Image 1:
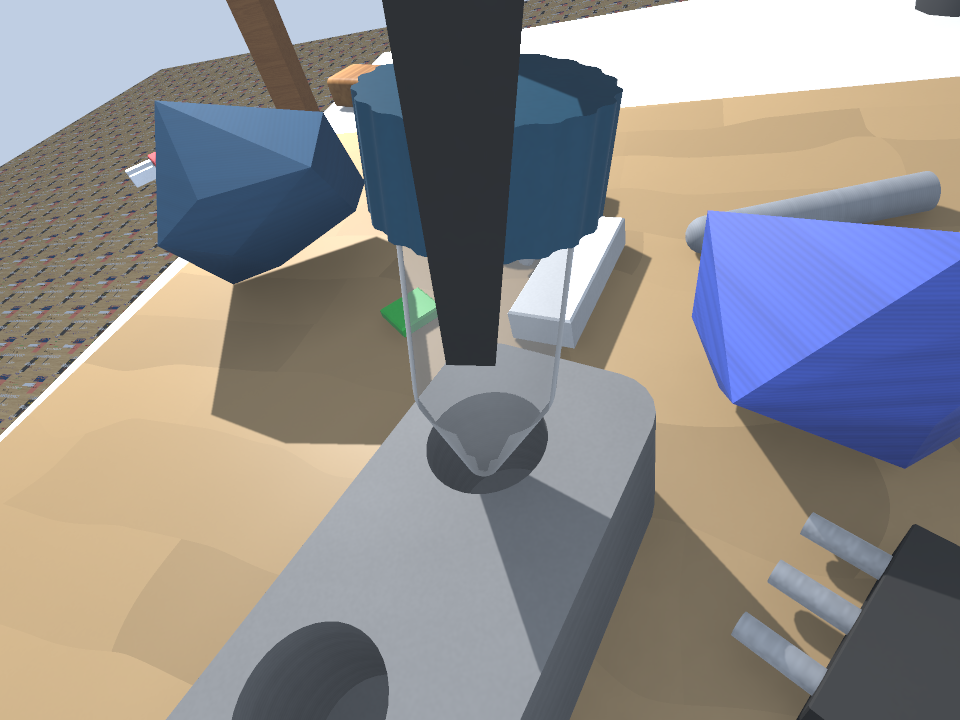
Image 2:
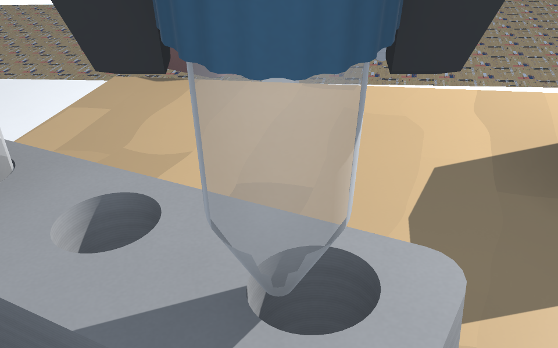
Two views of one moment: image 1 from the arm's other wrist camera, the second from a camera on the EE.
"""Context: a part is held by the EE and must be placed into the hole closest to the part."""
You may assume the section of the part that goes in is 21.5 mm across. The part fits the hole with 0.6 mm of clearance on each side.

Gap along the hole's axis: 0.7 mm
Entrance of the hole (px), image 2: (312, 285)
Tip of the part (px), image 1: (483, 463)
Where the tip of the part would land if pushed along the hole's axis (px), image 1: (484, 466)
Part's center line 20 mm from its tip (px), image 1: (484, 380)
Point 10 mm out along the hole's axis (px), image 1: (473, 404)
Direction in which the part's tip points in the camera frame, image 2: [0.00, 0.75, 0.66]
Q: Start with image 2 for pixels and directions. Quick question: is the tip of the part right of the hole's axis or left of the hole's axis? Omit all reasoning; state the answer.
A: Left
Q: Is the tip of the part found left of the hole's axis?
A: Yes
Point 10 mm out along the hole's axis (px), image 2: (310, 237)
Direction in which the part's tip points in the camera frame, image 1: [0.00, 0.75, 0.66]
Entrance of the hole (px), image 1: (486, 439)
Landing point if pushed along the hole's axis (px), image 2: (278, 286)
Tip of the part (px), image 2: (278, 283)
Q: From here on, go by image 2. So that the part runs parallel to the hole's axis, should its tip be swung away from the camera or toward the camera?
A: Toward
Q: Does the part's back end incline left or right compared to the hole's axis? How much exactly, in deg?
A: Right, 4 degrees
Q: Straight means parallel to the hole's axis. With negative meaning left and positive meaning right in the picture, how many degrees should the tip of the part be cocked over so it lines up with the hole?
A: 4°
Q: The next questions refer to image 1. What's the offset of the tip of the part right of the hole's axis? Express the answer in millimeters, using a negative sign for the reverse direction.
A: -1.9
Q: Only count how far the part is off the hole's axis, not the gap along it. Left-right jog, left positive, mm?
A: -1.9 mm
